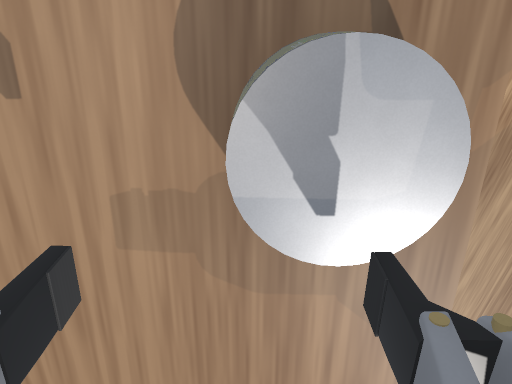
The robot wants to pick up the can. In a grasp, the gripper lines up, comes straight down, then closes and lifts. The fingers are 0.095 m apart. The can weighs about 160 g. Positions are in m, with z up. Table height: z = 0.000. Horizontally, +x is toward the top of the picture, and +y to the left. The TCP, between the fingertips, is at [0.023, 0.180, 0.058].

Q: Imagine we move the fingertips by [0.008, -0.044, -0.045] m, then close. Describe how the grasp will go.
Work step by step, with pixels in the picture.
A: Open fingertips: [221, 196] and [444, 200]
Their height above the table: 0.013 m
Way in: clear.
The fingers overlap it by 0.022 m from their tips.
Width at the pads: 0.080 m
Once gripped, the pads press on it about 20° from head-on.
Weight: about 160 g
Center of mass: [337, 149], 0.023 m horizontally from the middle of where it's gripped
The pads can hold that.
Answer: It's held firmly, and lifts cleanly.

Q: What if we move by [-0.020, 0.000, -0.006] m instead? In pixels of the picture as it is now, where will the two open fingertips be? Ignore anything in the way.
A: [94, 310] and [356, 315]

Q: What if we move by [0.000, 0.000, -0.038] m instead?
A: [116, 220] and [343, 225]

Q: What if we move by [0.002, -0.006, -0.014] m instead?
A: [110, 246] and [374, 251]

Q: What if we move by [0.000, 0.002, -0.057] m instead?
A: [124, 202] and [329, 206]
